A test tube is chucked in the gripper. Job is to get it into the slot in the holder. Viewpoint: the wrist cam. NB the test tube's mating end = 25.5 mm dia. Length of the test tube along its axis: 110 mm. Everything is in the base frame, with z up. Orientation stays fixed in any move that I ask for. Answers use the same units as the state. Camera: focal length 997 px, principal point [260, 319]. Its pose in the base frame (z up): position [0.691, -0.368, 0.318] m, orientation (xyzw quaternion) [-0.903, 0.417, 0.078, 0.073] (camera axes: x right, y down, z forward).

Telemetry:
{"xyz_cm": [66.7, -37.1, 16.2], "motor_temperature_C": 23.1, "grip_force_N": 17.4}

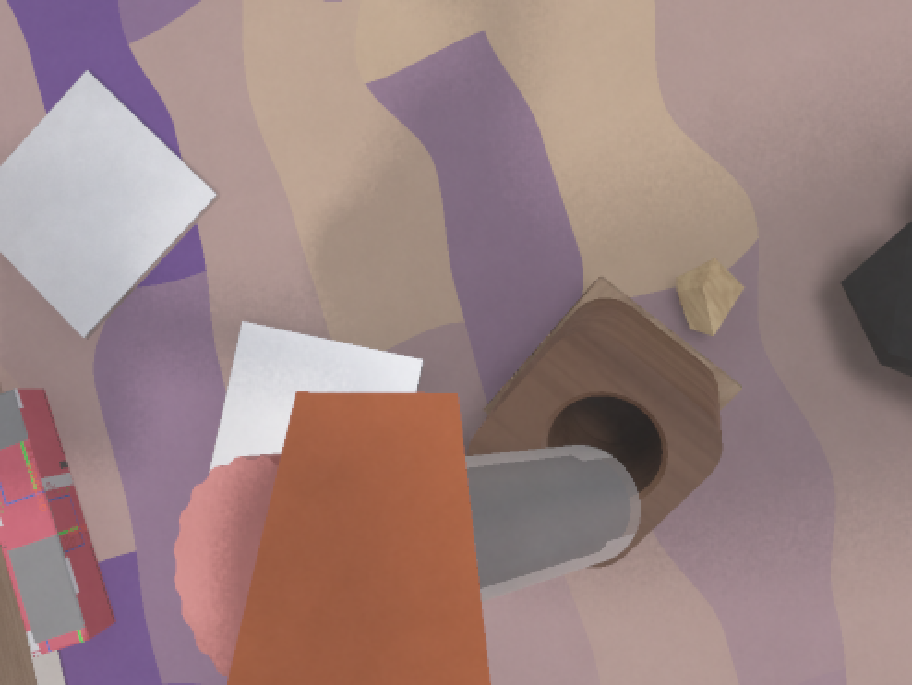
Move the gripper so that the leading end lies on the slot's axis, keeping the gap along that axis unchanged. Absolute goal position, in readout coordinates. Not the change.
[67.1, -37.0, 16.3]
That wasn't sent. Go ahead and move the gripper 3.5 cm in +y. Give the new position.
[66.7, -33.6, 16.2]
